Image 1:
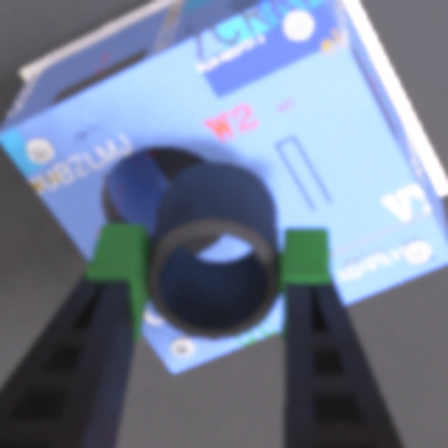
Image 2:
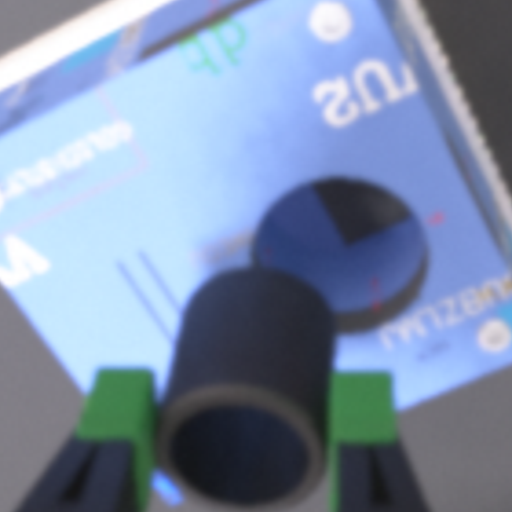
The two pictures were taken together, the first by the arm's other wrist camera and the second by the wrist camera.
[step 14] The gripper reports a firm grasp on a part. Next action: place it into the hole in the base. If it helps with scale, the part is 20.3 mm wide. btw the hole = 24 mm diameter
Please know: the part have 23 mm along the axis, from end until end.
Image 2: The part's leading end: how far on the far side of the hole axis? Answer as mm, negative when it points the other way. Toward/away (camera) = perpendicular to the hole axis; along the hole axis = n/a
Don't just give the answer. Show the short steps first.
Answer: Image 2: leading end at (259, 331), hole at (339, 259)
Image 1: leading end at (218, 217), hole at (167, 204)
Let g be the gap along the axis, d the offset away from image 2's camera, and s the offset to the right in image 2
s ≈ -9.7 mm
In image 2 it looks 9.3 mm out along the axis: 0.47 g + 0.88 d + 0.05 s = 9.3
In image 1 it looks 0.3 mm out along the axis: 0.52 g - 0.84 d + 0.15 s = 0.3
Solving: g = 11.5 mm, d = 5.0 mm
So: 5.0

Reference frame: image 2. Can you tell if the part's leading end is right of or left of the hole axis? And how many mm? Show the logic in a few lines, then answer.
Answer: Leading end at (259, 331), hole at (339, 259)
Gap along the axis ≈ 11.5 mm
Pushed straight in, it lands at (264, 287)
Its miss has a component of 73.1 px left
Scale that way ≈ 7.5 px/mm
Offset = 73.1 / 7.5 = 9.7 mm
So: left, 9.7 mm

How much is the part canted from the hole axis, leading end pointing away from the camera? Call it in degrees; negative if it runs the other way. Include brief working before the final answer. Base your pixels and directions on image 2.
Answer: If it were straight, the part would be seen about 31° from end-on
It's seen about 38° from end-on
Its back end leans 38 - 31 = 7° farther from the camera, so its leading end points closer to the camera
So: -7
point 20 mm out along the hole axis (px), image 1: (153, 267)
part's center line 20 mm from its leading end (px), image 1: (214, 273)
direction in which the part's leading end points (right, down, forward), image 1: [-0.04, -0.44, 0.90]
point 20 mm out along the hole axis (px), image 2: (338, 337)
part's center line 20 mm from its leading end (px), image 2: (242, 436)
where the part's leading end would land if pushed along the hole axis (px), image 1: (222, 184)

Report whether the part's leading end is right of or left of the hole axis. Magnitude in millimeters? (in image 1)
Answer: right, 9.0 mm

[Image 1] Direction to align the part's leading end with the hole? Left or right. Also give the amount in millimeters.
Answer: left, 9.0 mm

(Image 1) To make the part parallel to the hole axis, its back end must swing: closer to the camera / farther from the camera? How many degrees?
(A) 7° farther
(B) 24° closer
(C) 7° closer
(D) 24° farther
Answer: A
